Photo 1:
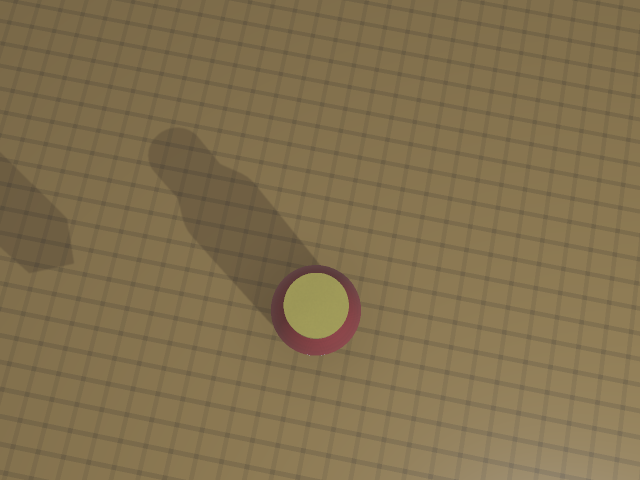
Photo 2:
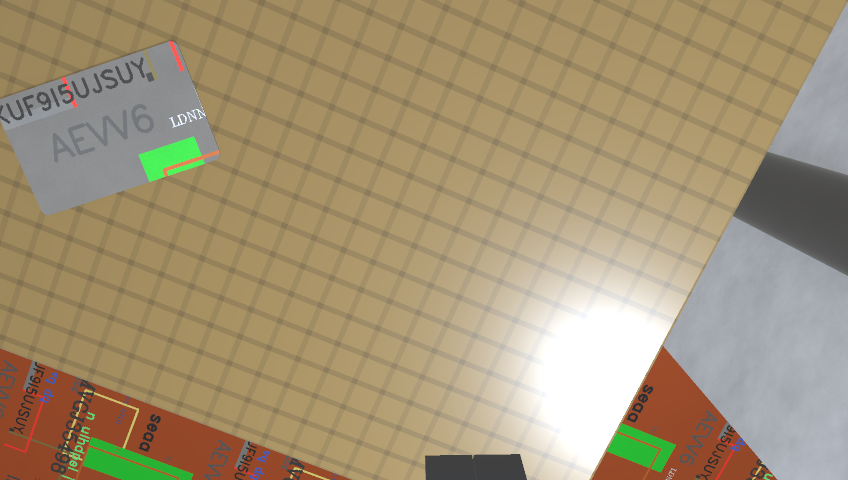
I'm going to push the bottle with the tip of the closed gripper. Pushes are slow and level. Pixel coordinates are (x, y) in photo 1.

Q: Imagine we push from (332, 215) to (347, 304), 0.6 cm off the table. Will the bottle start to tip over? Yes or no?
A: No
